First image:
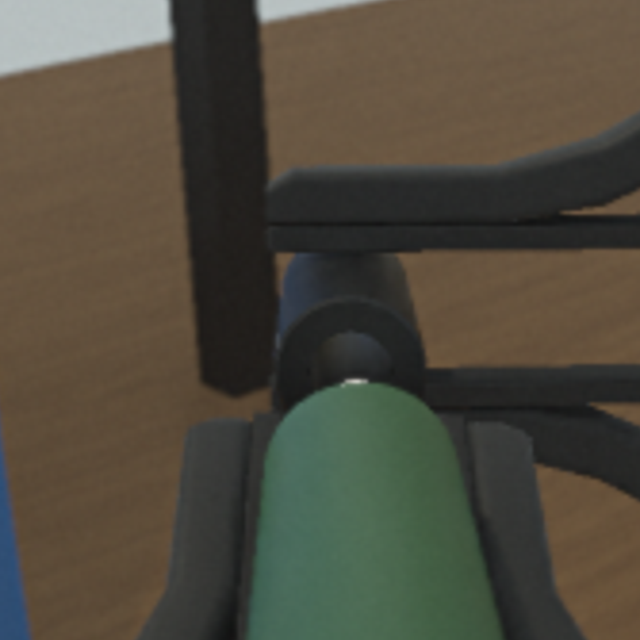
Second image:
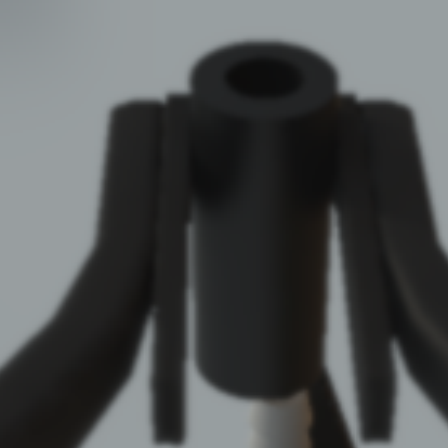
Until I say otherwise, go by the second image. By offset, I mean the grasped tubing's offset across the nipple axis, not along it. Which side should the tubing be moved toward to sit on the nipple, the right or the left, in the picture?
right

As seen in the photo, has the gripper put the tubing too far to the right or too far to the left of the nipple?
It has put it too far to the left.
